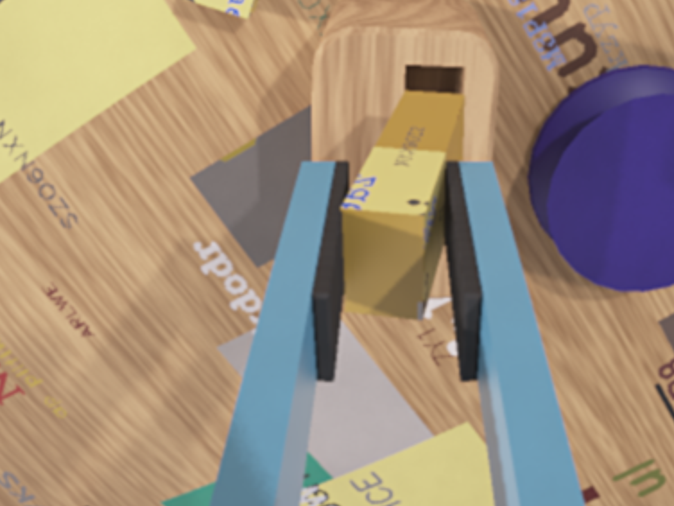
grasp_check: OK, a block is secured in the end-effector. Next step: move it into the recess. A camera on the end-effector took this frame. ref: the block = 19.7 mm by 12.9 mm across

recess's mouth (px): (432, 108)
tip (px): (434, 135)
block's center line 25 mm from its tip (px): (414, 187)
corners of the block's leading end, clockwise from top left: (404, 90), (465, 94), (462, 178), (404, 174)
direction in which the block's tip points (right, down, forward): [0.19, -0.35, 0.92]
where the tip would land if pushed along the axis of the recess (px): (430, 107)
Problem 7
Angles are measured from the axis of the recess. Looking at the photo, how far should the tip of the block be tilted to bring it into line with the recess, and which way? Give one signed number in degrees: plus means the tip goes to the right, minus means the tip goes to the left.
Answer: -11.3°
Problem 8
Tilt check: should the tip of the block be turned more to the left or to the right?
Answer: left
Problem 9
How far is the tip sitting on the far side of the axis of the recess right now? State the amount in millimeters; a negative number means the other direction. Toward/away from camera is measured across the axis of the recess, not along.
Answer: -0.3
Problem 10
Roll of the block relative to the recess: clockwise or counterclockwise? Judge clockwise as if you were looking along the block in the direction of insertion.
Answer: counterclockwise
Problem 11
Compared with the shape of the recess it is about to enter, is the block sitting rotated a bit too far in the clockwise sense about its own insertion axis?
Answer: No
